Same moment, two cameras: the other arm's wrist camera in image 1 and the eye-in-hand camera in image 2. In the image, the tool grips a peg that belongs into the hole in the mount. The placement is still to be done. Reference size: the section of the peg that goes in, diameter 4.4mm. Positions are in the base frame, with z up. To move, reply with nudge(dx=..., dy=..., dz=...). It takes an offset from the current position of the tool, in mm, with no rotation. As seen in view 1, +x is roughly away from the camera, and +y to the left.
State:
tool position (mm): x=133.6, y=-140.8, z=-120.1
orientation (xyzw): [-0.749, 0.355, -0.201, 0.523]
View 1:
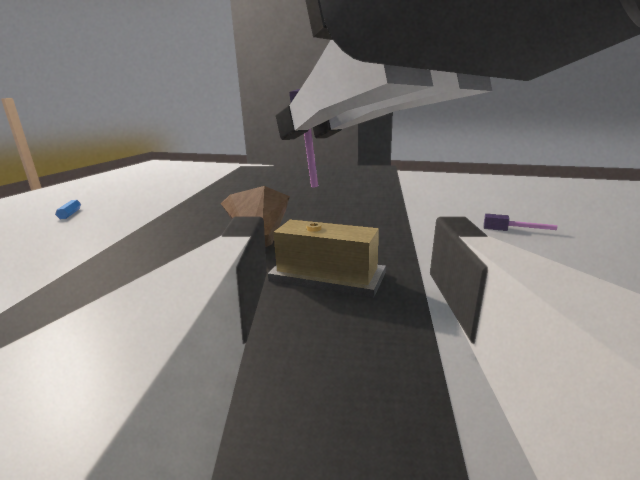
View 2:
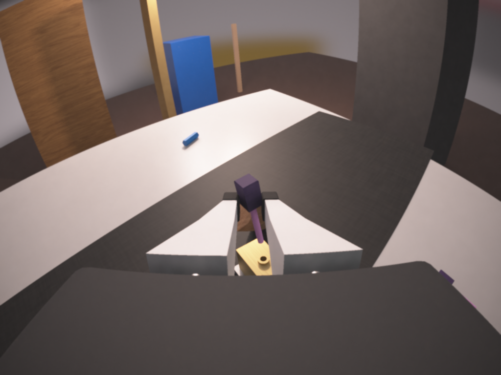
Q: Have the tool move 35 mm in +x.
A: nudge(dx=35.0, dy=0.0, dz=0.0)
